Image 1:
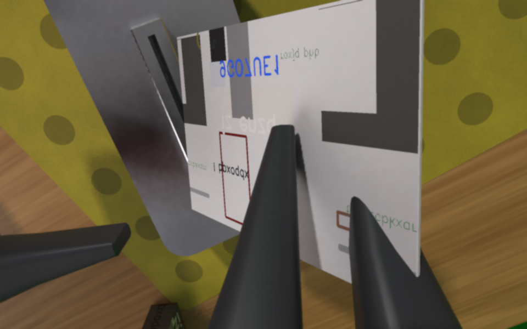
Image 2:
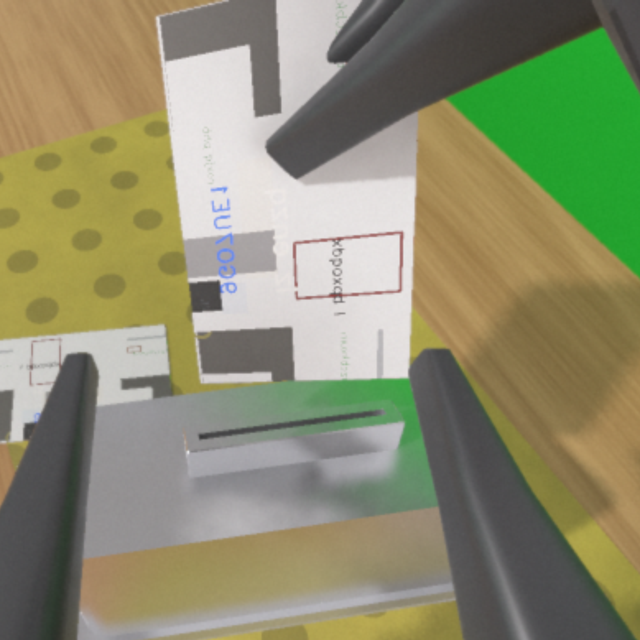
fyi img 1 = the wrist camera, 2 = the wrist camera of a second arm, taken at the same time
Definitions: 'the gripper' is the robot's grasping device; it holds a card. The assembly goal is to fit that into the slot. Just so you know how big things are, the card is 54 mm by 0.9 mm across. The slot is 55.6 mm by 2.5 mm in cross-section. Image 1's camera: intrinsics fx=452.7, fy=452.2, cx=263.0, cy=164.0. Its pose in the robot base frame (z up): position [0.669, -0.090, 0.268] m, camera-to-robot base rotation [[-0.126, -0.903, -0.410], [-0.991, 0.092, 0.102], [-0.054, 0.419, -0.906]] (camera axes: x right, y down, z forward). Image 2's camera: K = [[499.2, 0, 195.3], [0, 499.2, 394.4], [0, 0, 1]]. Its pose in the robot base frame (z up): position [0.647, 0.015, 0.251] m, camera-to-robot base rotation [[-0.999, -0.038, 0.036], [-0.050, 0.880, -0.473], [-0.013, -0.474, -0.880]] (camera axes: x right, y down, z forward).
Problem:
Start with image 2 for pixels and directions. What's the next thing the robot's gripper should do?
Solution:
Swing the card's back end 7 degrees to the right and 19 degrees nearer to the camera, pivoting on its tip. Turn it 19 degrees anticlockwise, as seen from its back end. Shift the card 0.6 mm to the left and 1.4 mm further from the camera. Then slide it straight in.

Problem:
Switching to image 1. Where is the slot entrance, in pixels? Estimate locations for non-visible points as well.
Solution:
[183, 112]

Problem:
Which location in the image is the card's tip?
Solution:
[185, 126]

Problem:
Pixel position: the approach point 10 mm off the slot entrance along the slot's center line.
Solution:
[187, 118]

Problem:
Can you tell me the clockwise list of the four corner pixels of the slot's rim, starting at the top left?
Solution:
[147, 36], [154, 34], [214, 179], [208, 182]

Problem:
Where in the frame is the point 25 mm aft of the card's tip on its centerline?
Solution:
[226, 132]

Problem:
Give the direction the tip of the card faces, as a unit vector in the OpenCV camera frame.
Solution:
[-0.58, -0.13, 0.81]

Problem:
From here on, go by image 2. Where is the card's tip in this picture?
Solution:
[299, 380]

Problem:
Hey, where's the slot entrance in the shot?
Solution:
[292, 424]

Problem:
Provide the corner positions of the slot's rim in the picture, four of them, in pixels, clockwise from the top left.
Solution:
[198, 433], [383, 408], [386, 414], [199, 440]

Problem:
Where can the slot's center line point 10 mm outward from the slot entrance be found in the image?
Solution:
[295, 398]

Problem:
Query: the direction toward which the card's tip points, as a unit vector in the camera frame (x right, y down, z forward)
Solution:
[0.12, 0.93, 0.35]

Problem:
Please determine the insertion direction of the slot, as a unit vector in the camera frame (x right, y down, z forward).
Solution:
[0.06, 0.75, 0.66]

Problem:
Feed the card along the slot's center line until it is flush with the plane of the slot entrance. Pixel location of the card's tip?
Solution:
[294, 427]

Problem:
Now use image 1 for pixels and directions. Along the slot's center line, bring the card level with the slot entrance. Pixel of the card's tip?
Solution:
[179, 114]

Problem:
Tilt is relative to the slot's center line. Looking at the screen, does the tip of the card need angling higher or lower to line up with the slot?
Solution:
Higher

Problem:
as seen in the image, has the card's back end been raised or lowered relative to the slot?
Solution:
it's been raised.

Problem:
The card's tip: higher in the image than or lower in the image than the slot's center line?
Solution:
lower

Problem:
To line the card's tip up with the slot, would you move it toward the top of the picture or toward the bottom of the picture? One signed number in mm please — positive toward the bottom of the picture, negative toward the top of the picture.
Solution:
-0.6
